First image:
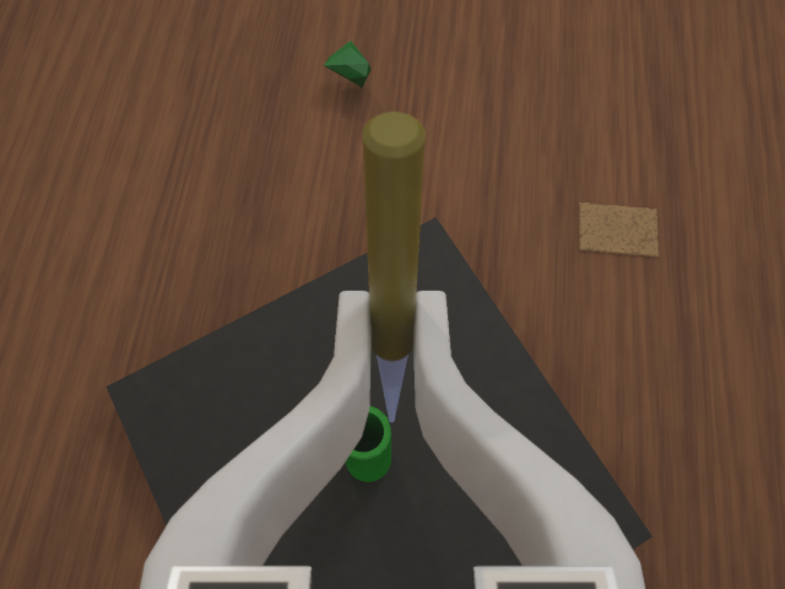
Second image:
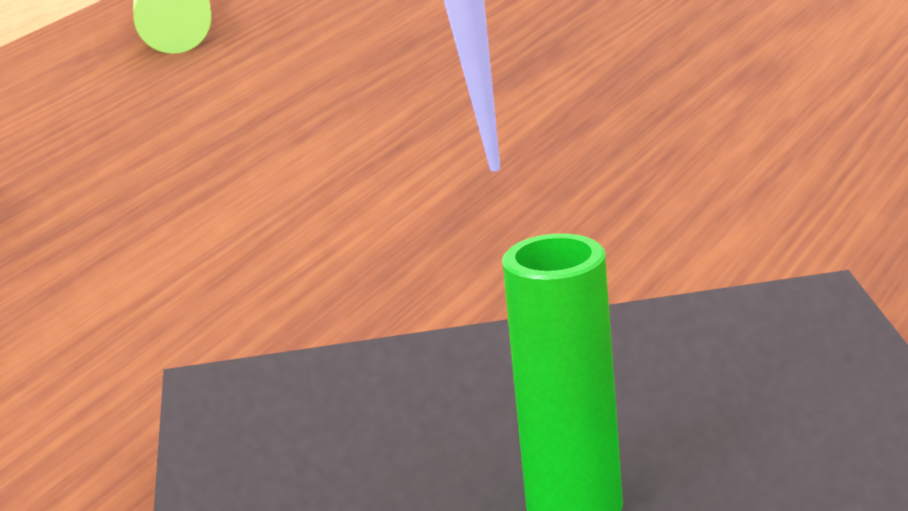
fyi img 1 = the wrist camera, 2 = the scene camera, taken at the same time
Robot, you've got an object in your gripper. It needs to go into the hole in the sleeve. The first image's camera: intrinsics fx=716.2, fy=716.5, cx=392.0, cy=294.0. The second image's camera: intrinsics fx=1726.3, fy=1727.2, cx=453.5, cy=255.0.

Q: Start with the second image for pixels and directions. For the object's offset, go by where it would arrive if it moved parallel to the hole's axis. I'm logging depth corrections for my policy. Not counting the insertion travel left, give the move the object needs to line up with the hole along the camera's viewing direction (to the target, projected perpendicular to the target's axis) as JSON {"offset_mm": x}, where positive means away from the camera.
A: {"offset_mm": -2.5}
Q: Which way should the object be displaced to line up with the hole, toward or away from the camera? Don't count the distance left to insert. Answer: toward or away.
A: toward
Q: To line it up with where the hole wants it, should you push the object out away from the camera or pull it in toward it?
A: Pull in
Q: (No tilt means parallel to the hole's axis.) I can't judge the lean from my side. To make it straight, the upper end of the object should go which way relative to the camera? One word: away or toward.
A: away
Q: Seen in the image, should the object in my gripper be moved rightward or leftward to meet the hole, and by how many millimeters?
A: Rightward, 6.9 mm
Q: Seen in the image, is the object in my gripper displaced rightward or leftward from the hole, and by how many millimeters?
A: Leftward, 6.9 mm
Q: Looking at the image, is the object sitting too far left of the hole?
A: Yes
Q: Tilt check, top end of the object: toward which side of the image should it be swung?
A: Right
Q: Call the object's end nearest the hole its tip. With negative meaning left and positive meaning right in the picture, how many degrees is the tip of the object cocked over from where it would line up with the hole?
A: 4.0°
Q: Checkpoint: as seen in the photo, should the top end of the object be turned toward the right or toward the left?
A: right
